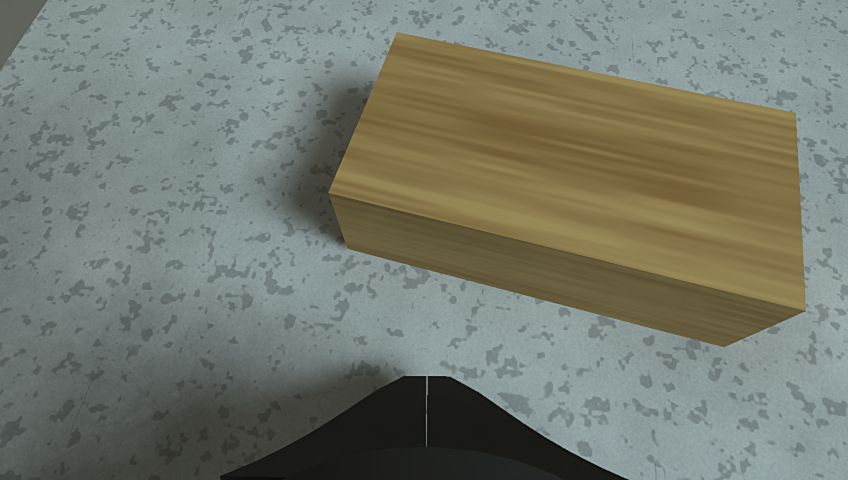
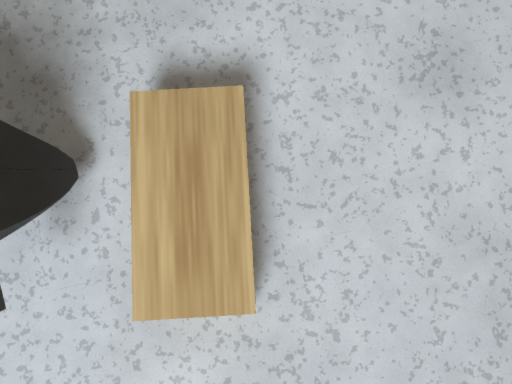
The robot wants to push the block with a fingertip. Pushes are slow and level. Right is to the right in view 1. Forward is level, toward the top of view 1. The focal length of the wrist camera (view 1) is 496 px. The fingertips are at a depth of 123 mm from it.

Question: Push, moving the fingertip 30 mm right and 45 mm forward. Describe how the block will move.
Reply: It slides along with almost no turn.

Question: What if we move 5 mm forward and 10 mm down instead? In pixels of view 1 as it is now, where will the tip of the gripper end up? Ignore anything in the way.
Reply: [426, 373]

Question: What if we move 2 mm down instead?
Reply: [426, 387]

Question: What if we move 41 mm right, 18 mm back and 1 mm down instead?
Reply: [601, 467]
